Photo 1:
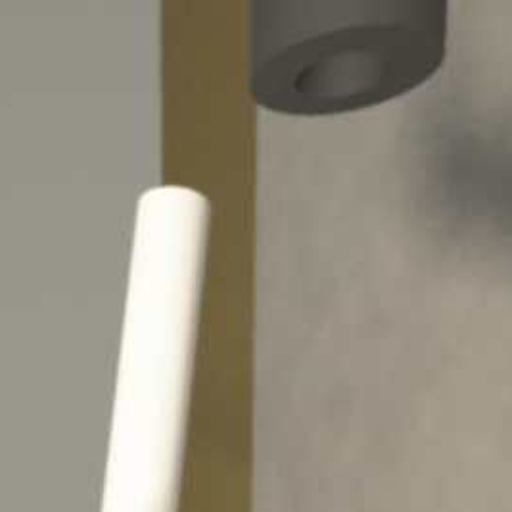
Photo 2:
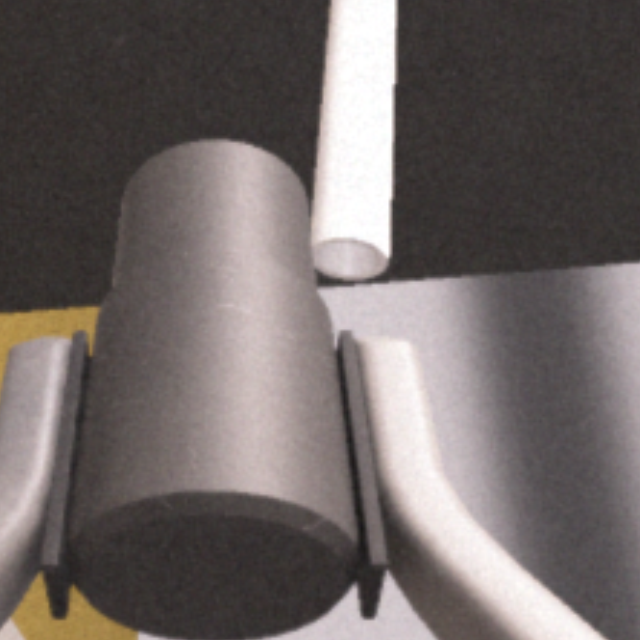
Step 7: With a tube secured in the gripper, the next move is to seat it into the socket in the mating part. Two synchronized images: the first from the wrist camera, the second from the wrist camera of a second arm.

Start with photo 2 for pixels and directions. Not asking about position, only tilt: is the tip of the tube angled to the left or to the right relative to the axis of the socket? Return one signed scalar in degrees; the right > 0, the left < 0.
-9
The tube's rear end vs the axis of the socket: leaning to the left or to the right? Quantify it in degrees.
9° right
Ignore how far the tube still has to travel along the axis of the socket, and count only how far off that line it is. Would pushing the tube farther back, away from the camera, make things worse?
Yes
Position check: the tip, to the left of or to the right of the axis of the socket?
right
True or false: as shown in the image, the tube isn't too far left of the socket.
True
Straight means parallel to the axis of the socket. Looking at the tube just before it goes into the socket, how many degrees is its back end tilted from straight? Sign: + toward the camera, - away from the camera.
+11°
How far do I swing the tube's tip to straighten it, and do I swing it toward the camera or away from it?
11°, toward the camera
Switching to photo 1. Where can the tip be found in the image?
(174, 206)
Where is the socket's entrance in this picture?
(342, 76)
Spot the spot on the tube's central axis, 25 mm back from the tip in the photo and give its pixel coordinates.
(159, 335)
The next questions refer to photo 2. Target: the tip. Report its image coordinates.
(348, 258)
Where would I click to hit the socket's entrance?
(214, 211)
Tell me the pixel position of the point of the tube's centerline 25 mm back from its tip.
(354, 144)
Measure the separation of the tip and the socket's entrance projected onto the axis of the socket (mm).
12
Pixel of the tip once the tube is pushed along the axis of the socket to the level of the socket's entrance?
(356, 314)
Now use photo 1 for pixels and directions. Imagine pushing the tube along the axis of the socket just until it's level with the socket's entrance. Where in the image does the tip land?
(174, 140)
